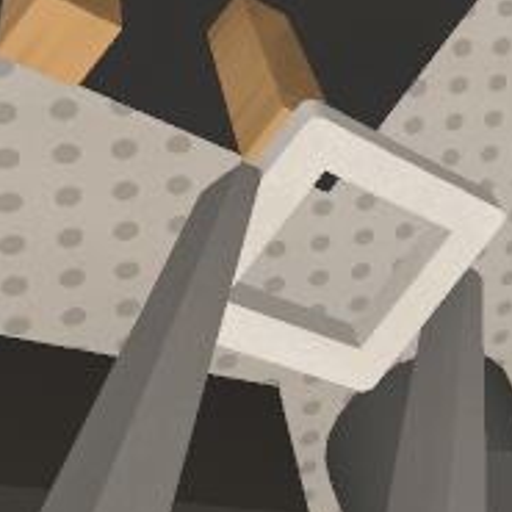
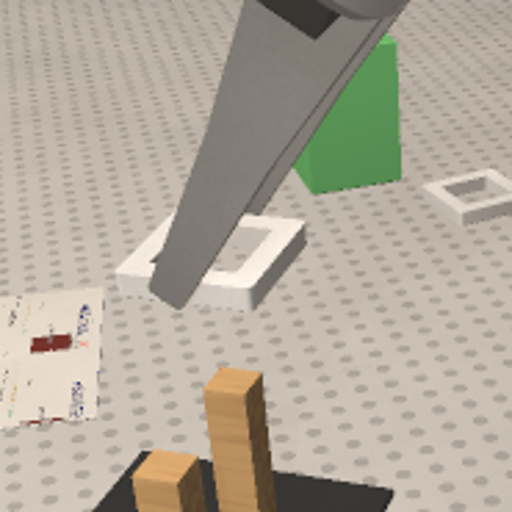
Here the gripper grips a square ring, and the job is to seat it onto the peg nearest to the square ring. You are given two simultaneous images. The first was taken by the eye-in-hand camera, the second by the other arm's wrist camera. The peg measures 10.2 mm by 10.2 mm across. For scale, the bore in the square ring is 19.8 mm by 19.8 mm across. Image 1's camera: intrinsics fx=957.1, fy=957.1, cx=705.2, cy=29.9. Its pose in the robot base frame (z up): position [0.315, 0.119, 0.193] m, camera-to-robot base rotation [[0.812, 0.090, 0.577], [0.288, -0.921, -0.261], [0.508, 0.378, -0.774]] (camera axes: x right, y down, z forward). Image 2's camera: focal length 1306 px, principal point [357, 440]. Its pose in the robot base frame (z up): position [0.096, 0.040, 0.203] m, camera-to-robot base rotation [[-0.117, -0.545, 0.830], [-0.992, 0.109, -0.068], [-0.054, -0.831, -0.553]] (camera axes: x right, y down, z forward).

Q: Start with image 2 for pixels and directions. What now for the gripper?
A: It's lined up and straight, so push it straight on.
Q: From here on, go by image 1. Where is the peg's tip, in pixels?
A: [292, 146]
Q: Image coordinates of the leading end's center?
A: [335, 240]
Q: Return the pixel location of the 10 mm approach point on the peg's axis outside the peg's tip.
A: [304, 179]
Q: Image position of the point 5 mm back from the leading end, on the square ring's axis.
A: [342, 261]
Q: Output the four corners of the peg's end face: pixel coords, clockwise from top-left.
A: [283, 106], [341, 134], [301, 185], [242, 160]
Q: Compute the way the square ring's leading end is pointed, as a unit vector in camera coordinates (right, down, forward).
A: [-0.49, -0.36, 0.80]
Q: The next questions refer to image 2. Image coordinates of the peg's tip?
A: [232, 380]
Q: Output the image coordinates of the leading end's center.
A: [215, 269]
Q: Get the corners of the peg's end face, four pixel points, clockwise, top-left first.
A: [220, 366], [261, 372], [244, 395], [202, 389]
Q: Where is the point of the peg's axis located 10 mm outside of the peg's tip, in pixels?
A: [227, 341]
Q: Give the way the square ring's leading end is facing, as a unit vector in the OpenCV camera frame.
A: [0.06, 0.81, 0.58]
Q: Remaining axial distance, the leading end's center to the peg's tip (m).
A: 0.0275 m
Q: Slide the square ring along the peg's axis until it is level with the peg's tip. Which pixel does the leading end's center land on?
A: [229, 379]
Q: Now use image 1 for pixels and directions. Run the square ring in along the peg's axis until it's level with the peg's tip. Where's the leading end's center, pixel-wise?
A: [298, 143]
